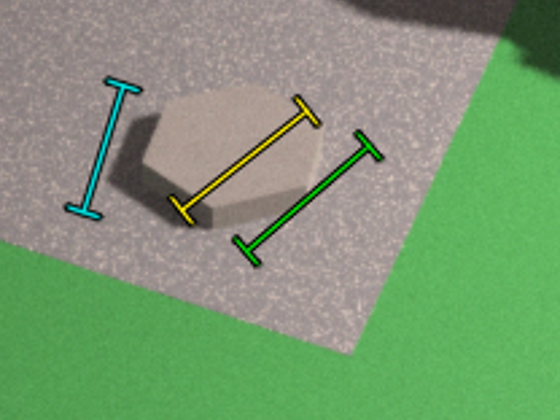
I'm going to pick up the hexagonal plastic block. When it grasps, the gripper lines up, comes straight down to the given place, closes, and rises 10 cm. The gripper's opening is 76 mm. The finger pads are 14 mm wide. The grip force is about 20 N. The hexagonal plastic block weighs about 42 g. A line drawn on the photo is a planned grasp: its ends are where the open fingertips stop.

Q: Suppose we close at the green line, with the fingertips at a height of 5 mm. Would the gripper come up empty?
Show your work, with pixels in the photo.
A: Open fingertips: (246, 251) and (368, 146)
Way in: clear.
The fingers overlap it by 7 mm from their tips.
They meet a corner or a slope.
That's too steep for friction to hold.
Answer: Yes
